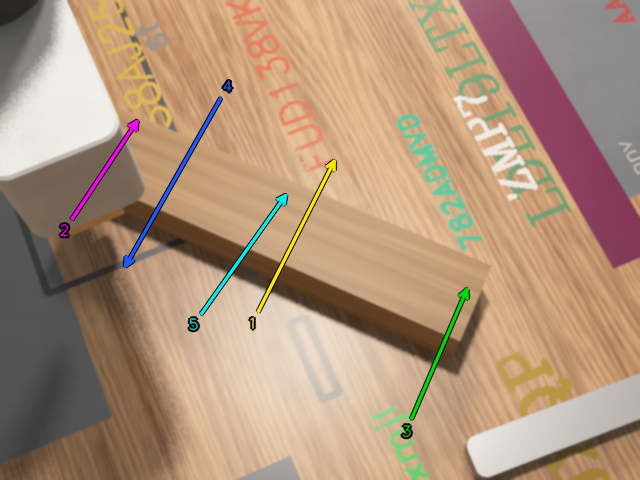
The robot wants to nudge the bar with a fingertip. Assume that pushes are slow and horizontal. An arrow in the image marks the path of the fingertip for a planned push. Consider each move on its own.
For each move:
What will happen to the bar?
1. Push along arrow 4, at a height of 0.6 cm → It slides, and turns counterclockwise by about 35° (seen from above).
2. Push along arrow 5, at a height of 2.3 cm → It slides, and turns clockwise by about 20° (seen from above).
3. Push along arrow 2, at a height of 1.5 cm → It slides, and turns clockwise by about 20° (seen from above).
